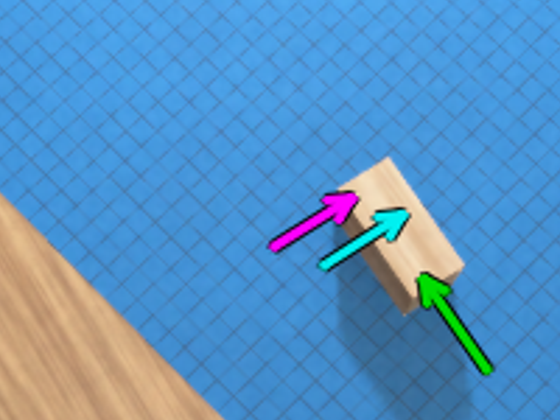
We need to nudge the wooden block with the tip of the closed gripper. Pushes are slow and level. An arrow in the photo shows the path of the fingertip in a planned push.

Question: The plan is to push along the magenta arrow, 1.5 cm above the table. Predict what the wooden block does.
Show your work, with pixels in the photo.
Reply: The push goes from (273, 246) to (351, 198).
In the photo, it goes mostly right.
The center of mass is at (396, 237).
The push's line passes above the center of mass.
Pushing right, above the center of mass, turns it clockwise.
Answer: It slides, and turns clockwise by about 30° (seen from above).
